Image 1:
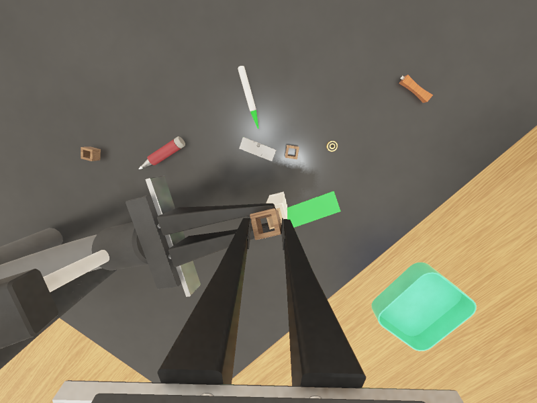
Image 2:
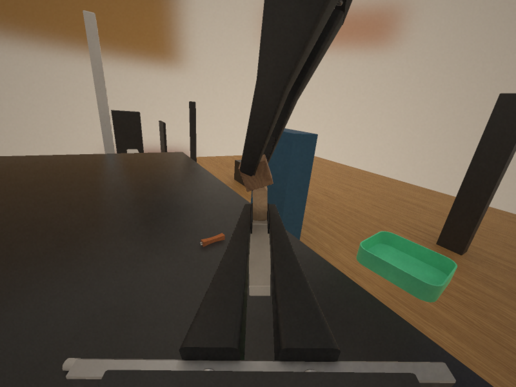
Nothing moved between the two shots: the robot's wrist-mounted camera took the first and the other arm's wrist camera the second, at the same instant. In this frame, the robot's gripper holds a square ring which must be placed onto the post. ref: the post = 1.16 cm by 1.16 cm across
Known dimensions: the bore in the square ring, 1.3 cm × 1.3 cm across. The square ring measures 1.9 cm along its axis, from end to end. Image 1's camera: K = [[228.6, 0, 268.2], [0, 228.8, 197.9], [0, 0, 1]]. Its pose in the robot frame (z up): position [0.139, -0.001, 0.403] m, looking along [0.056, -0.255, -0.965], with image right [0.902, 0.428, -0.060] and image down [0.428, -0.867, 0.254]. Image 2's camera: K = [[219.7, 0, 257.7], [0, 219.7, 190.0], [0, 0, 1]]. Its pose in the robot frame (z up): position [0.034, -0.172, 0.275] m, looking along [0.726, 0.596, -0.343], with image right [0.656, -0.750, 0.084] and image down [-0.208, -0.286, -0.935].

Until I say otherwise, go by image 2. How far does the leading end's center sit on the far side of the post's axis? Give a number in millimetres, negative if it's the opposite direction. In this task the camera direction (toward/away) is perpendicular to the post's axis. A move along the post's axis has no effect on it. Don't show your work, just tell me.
-4.1

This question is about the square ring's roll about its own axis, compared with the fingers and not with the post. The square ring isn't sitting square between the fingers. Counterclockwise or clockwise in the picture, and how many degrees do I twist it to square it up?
Clockwise, 15°

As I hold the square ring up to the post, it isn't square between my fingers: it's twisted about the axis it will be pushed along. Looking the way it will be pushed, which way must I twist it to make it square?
Clockwise

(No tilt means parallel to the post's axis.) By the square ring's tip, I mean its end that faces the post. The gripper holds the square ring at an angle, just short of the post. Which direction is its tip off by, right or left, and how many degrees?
Right, 18 degrees

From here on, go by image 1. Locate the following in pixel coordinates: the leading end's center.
[269, 224]

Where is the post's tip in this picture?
[274, 222]

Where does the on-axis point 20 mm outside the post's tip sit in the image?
[272, 229]

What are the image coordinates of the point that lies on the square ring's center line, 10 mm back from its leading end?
[267, 224]

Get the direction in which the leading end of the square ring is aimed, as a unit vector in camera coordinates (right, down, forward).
[0.18, 0.13, 0.98]

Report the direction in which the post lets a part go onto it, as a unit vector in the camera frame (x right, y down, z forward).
[0.08, -0.17, 0.98]

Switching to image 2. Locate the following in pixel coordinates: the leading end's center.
[260, 183]

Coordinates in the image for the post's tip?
[260, 186]

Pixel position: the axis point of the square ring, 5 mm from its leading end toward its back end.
[257, 177]

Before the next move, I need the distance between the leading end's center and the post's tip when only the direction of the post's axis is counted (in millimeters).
3.7

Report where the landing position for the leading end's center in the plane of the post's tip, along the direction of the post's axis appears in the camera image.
[259, 188]

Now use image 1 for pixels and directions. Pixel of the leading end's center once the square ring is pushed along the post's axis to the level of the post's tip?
[269, 223]
